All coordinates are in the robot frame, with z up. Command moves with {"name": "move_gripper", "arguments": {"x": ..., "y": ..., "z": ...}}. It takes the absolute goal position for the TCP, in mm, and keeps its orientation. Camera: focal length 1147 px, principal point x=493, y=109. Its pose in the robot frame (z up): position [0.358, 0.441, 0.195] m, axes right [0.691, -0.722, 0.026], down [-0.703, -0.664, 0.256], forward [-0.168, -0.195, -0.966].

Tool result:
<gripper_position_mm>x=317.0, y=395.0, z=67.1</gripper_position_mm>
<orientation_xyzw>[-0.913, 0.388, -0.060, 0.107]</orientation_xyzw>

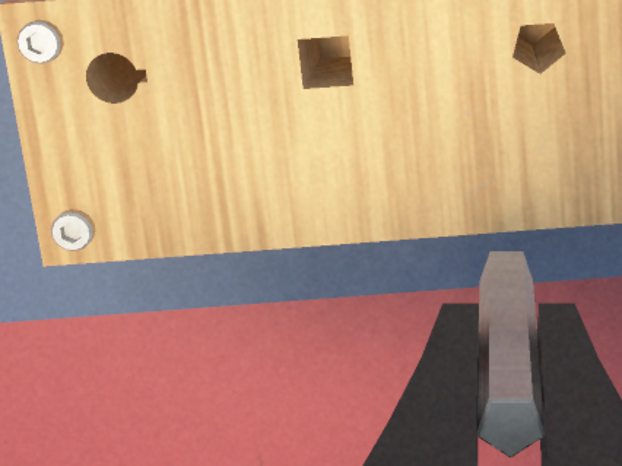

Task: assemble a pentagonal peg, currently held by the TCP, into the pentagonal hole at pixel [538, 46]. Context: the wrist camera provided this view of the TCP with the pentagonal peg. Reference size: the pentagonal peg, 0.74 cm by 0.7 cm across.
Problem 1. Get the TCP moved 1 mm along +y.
{"name": "move_gripper", "arguments": {"x": 317.0, "y": 396.0, "z": 67.1}}
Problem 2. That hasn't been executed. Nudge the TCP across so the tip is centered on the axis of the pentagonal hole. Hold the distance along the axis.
{"name": "move_gripper", "arguments": {"x": 341.8, "y": 412.1, "z": 67.1}}
